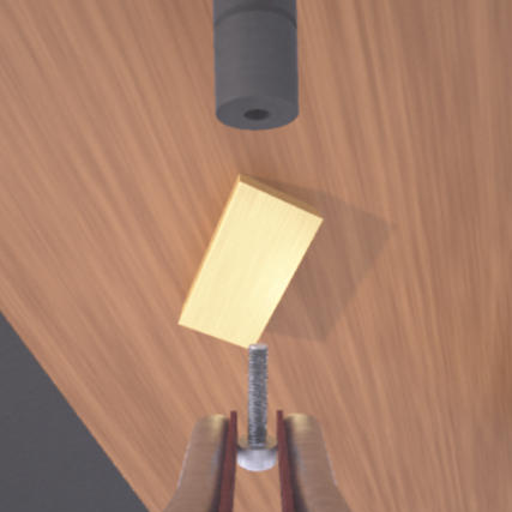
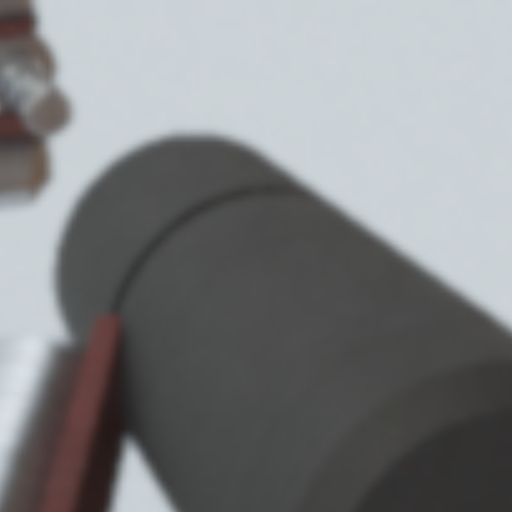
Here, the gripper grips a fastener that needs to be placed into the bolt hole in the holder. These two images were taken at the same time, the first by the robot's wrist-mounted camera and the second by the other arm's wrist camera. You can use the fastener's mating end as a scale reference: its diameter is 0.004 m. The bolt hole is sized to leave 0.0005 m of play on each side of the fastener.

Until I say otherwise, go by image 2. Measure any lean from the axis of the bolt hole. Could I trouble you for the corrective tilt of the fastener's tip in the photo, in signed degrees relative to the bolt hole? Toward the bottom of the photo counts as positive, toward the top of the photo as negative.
-2°
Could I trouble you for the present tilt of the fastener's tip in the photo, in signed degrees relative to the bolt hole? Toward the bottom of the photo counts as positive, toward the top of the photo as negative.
+2°
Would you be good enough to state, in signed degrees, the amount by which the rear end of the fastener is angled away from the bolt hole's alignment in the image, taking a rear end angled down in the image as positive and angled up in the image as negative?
-2°
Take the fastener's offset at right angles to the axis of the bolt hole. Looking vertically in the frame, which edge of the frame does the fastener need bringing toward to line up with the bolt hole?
The bottom edge
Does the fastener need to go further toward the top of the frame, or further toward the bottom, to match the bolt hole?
Further toward the bottom
